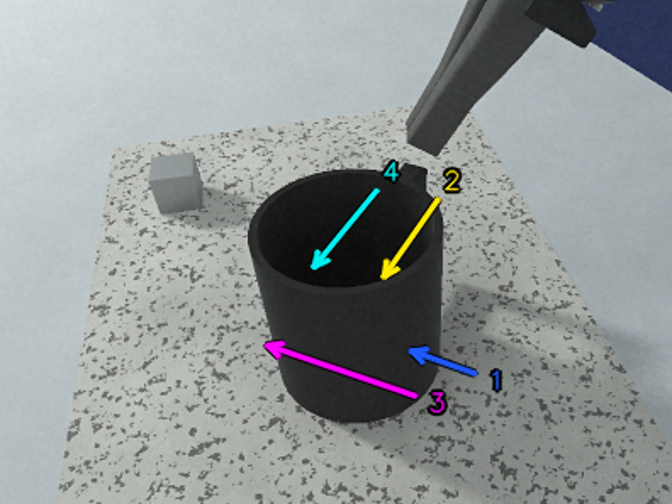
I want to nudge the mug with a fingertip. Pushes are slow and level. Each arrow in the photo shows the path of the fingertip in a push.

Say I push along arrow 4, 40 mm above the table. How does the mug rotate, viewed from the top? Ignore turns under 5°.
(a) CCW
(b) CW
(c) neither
a
